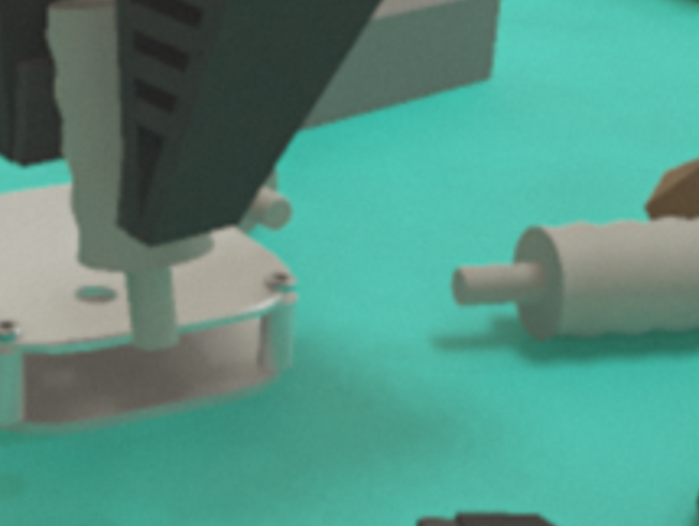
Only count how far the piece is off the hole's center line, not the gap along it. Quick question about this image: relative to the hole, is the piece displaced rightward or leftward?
It's displaced rightward.
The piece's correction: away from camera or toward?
Away from the camera.
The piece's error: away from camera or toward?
Toward the camera.
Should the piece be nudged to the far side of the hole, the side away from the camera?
Yes
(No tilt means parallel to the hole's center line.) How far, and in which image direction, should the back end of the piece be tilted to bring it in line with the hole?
8° to the right
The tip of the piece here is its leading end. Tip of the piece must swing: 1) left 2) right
1
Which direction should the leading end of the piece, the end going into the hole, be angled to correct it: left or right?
left
